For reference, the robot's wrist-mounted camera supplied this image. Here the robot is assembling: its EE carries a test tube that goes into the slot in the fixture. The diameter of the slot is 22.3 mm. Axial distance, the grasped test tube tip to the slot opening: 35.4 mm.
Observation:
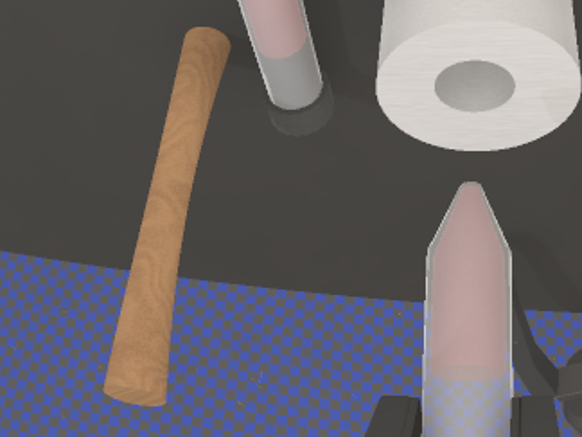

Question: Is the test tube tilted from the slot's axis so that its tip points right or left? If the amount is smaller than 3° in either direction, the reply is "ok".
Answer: ok
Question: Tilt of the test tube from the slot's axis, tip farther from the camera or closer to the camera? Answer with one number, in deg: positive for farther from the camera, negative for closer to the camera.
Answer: -5
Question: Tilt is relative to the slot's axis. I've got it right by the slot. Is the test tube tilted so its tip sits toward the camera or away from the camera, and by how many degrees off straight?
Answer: Tip toward the camera, 5°
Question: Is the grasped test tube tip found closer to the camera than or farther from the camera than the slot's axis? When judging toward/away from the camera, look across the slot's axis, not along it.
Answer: closer
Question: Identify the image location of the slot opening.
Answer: [474, 87]
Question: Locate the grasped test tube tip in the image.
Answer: [470, 186]
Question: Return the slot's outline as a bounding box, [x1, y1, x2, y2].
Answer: [434, 60, 514, 111]
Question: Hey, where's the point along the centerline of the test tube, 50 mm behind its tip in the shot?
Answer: [467, 392]
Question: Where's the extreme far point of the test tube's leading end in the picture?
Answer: [471, 190]
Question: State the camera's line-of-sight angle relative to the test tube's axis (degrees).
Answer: 63°
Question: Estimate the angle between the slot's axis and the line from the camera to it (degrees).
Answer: 51°
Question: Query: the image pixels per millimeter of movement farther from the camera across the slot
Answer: 2.3
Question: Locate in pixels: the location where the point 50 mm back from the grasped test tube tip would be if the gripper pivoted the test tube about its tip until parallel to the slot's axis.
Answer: [476, 387]
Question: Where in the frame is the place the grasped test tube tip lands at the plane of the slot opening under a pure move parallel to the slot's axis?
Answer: [470, 73]
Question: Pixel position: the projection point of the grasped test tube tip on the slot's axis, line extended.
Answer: [476, 198]
